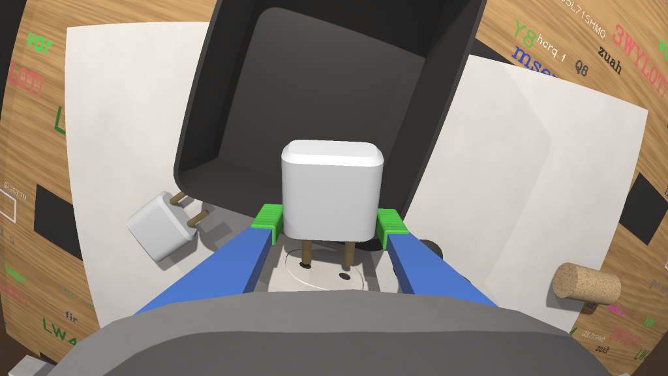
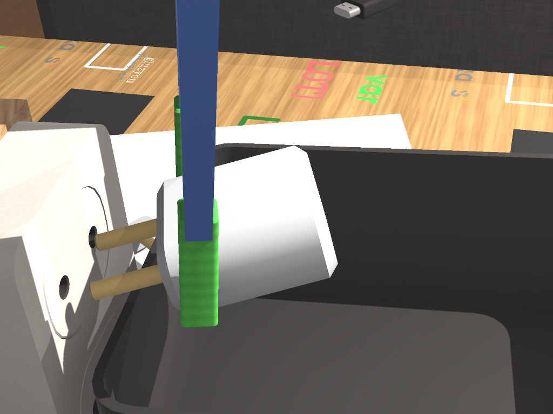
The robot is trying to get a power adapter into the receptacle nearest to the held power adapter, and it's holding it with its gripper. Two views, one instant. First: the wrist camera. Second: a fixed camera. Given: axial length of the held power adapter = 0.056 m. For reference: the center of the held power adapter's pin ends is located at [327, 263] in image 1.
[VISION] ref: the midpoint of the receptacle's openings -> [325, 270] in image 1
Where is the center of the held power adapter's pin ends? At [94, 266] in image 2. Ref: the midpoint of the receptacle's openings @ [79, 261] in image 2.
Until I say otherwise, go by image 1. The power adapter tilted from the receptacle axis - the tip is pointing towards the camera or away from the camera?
away
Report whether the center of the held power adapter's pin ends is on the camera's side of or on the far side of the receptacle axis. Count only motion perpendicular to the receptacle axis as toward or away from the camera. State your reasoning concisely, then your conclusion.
Image 1: tip at [327, 263], receptacle at [325, 270]
Image 2: tip at [94, 266], receptacle at [79, 261]
Let g be the gap along the axis, d the offset away from image 1's camera, and s the offset to the right in image 1
s ≈ -0.4 mm
In image 1 it looks 3.7 mm out along the axis: 0.86 g + 0.51 d = 3.7
In image 2 it looks 1.0 mm across the axis (down is positive): 0.88 d + 0.48 s = 1.0
Solving: g = 3.5 mm, d = 1.4 mm
=> far side
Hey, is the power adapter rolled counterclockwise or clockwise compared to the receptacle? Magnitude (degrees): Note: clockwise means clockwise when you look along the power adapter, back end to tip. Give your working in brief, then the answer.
Across its tip, its midline runs from [302, 261] to [352, 263]
Matched to the receptacle, that would run from [302, 261] to [352, 263]
So it's rolled about 0°
=> 0 degrees
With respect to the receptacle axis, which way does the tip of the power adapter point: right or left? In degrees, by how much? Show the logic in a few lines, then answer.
Tip at [327, 263]
50 mm back along its center line: [332, 163]
If it were straight, that would be at [367, 162]
The difference has a component of 31.2 px left
At about 2.53 px/mm, that's 31.2 / 2.53 = 12.3 mm
Its back end leans asin(12.3 / 50) = 14° that way, so its tip points right
=> right, 14 degrees
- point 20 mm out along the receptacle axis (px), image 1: [340, 233]
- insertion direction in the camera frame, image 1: [-0.33, 0.90, 0.29]
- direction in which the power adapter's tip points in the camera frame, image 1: [-0.04, 0.88, 0.47]
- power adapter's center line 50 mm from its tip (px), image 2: [295, 212]
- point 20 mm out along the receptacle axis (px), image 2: [159, 266]
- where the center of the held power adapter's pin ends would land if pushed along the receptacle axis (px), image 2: [80, 265]
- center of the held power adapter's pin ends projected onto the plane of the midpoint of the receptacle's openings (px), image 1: [324, 269]
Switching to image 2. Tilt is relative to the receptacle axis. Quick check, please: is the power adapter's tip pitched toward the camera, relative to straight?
Yes
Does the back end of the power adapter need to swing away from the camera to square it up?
No
